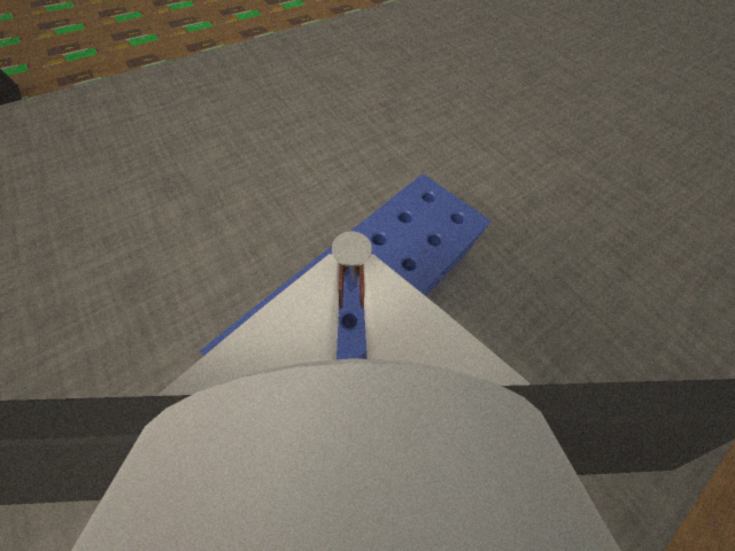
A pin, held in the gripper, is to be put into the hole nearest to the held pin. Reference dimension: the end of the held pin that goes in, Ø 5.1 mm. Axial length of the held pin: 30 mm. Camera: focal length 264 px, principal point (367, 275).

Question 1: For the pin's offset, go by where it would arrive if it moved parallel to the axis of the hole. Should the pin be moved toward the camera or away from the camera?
toward the camera

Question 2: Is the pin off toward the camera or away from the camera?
away from the camera

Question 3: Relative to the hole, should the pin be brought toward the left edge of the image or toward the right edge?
It should be brought toward the left edge.

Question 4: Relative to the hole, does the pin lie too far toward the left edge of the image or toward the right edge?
It lies too far toward the right edge.
